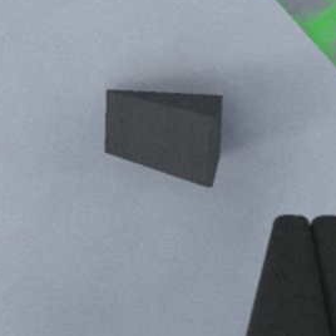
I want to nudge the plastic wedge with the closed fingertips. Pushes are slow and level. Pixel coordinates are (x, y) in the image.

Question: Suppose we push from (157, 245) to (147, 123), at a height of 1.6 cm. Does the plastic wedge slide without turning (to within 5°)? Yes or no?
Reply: No
